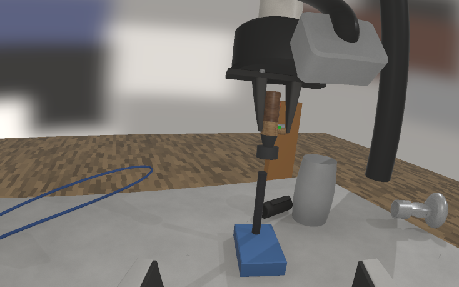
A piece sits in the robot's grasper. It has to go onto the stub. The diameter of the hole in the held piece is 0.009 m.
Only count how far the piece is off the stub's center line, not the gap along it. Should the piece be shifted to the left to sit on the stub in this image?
Yes
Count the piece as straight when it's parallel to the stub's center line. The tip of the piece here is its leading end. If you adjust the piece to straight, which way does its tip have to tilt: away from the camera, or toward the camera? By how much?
Away from the camera, 6 degrees
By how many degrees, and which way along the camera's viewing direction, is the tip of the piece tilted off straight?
6° toward the camera
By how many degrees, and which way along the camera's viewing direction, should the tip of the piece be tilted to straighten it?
6° away from the camera
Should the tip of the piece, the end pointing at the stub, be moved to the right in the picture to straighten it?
No
